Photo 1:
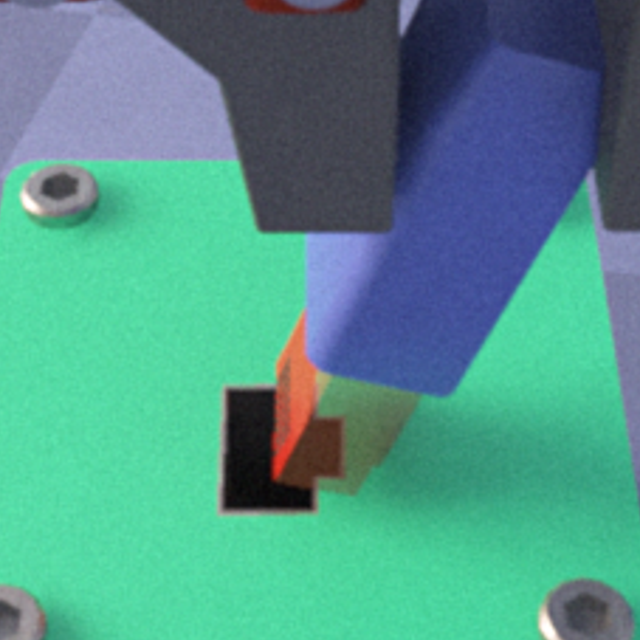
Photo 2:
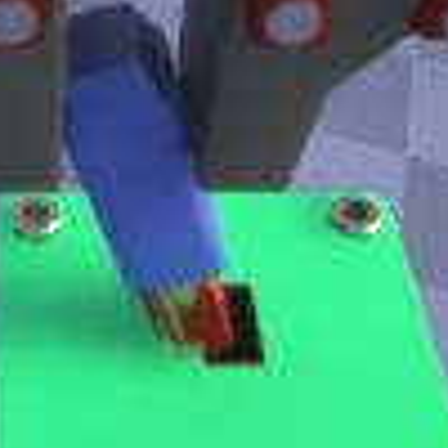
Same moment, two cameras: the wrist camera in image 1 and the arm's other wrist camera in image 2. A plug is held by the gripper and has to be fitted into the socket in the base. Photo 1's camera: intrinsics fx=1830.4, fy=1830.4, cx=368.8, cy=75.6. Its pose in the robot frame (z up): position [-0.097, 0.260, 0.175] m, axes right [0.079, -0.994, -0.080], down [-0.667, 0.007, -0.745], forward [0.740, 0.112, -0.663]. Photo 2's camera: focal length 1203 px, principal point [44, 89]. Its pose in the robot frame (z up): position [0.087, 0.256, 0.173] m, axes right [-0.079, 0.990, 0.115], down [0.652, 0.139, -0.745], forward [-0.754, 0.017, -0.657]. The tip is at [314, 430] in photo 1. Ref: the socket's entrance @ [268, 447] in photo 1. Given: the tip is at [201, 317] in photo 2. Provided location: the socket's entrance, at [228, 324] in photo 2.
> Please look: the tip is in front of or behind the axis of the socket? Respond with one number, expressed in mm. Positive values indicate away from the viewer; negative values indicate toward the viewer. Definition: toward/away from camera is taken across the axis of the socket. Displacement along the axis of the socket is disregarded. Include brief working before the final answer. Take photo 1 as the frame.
Photo 1: tip at [314, 430], socket at [268, 447]
Photo 2: tip at [201, 317], socket at [228, 324]
Let g be the gap along the axis, d the offset away from photo 1's camera, and s the offset to the right in photo 1
s ≈ 3.7 mm
In photo 1 it looks 1.2 mm out along the axis: 0.6 g + 0.8 d - 0.02 s = 1.2
In photo 2 it looks 0.1 mm out along the axis: 0.62 g - 0.75 d - 0.24 s = 0.1
Solving: g = 1.8 mm, d = 0.2 mm
Final answer: +0.2

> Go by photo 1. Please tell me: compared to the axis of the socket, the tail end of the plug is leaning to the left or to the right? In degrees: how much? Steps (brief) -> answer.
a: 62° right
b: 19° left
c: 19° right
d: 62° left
Tip at [314, 430]
30 mm back along its center line: [451, 178]
If it were straight, that would be at [313, 161]
The difference has a component of 138.3 px to the right
At about 14.37 px/mm, that's 138.3 / 14.37 = 9.6 mm
Its tail end leans asin(9.6 / 30) = 19° that way, so its tip points to the left
Final answer: c
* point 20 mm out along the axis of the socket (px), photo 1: [263, 280]
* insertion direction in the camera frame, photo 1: [-0.02, 0.75, 0.66]
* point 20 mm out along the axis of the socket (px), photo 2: [250, 214]
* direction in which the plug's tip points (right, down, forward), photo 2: [0.30, 0.71, 0.63]
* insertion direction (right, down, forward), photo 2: [-0.02, 0.75, 0.66]
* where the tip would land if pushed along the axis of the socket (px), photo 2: [199, 326]
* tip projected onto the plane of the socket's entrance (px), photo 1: [314, 444]
